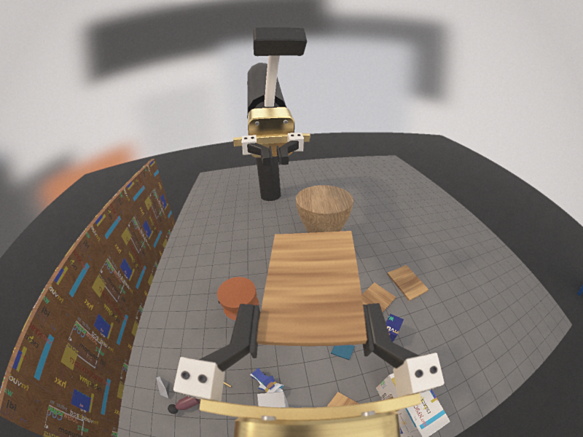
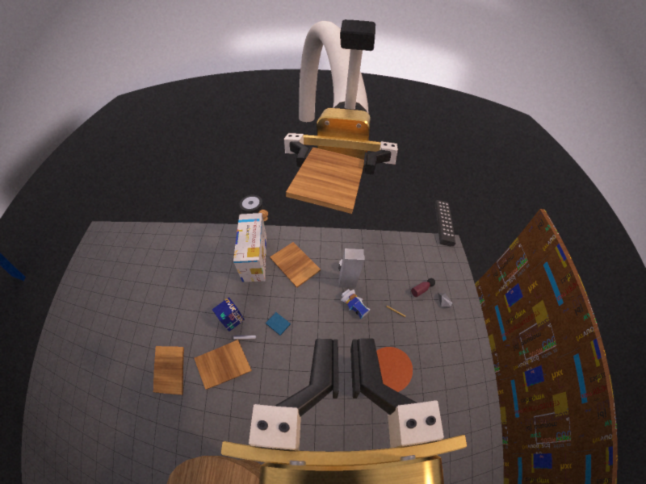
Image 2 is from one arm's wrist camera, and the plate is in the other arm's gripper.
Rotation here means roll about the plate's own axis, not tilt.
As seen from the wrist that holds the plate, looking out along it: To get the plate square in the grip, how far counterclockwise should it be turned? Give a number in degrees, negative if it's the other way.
-7

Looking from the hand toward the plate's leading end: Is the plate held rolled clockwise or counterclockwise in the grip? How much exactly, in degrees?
Counterclockwise, 7°
